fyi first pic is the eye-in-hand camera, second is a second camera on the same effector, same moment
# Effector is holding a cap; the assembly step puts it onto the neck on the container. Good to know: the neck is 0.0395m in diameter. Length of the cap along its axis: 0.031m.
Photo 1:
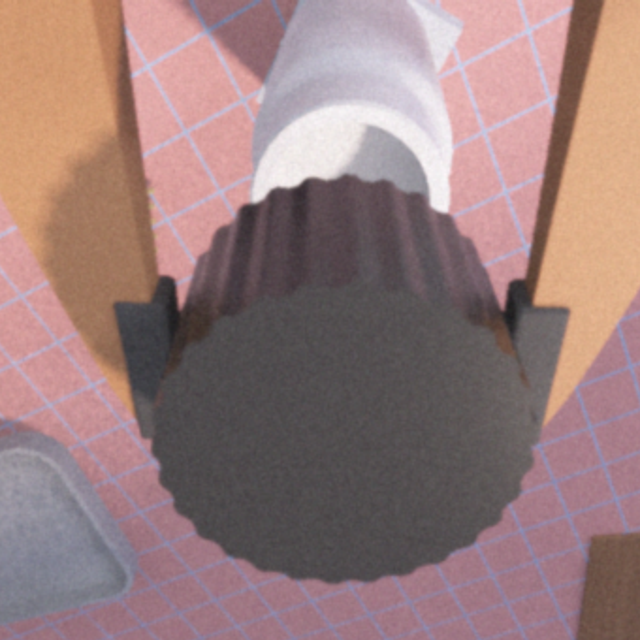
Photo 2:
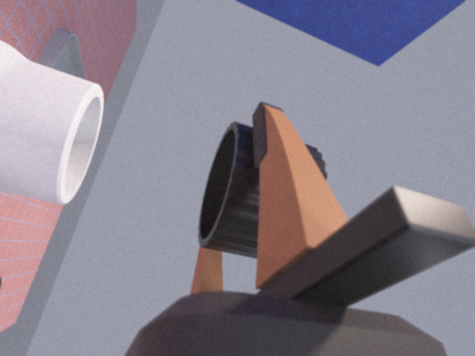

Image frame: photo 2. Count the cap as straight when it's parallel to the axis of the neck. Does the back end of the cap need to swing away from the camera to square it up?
Yes
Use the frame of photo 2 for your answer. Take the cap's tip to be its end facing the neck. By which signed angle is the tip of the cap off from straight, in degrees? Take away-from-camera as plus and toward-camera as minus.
+3°
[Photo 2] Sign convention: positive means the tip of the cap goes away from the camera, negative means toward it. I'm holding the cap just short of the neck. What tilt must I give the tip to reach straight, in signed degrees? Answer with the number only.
-3
